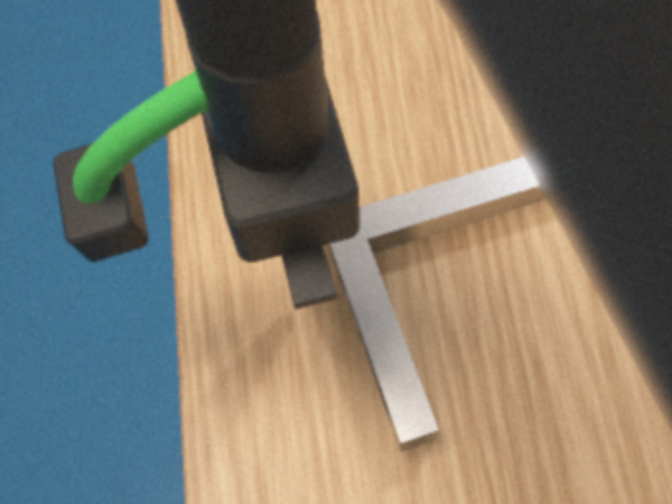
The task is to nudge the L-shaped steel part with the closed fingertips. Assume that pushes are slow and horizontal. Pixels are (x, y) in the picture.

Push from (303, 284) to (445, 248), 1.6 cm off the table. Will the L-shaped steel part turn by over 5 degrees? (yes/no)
no
